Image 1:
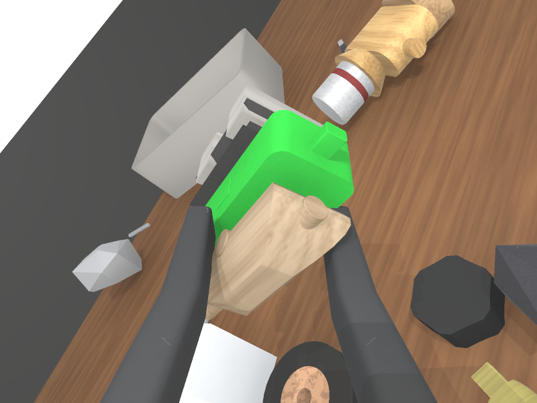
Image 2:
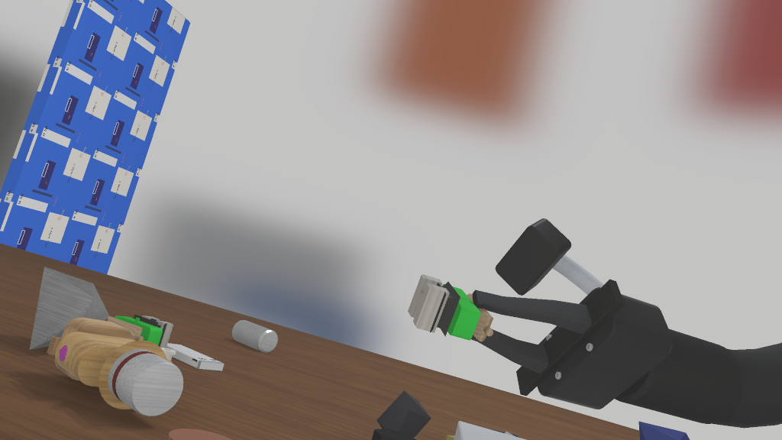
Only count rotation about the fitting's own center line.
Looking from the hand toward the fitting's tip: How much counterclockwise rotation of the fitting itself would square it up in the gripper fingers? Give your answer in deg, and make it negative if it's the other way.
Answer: 30.5
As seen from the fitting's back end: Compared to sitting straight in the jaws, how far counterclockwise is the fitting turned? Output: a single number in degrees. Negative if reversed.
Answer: -30.5
